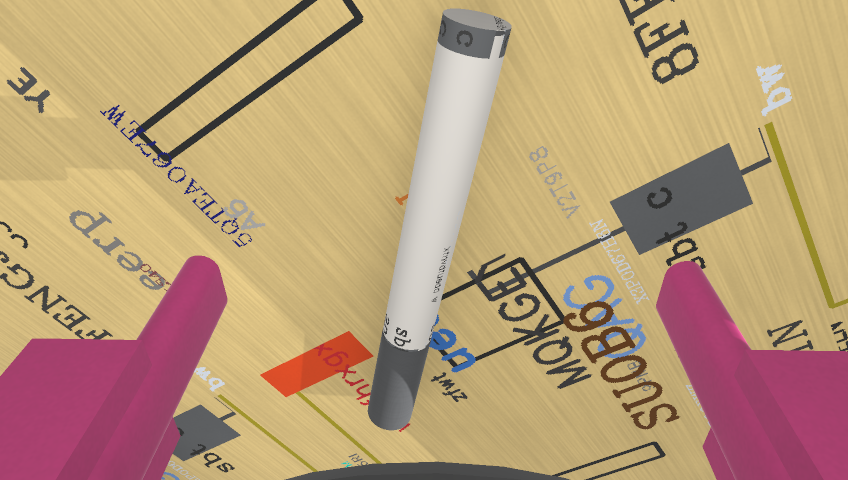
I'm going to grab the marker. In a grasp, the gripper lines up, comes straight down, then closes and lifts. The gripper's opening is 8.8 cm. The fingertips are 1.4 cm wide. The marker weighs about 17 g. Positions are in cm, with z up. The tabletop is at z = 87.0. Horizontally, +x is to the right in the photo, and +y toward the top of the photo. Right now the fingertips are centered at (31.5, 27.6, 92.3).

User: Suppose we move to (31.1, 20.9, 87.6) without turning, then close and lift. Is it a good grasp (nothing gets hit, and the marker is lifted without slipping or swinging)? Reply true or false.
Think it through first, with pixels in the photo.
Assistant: Open fingertips: (297, 347) and (556, 351)
Their height above the table: 0.6 cm
Way in: clear.
The fingers overlap it by 1.0 cm from their tips.
Width at the pads: 1.6 cm
Once gripped, the pads press on it about 5° from head-on.
Weight: about 17 g
Center of mass: (423, 262), 3.9 cm horizontally from the middle of where it's gripped
The pads can hold that.
Answer: true
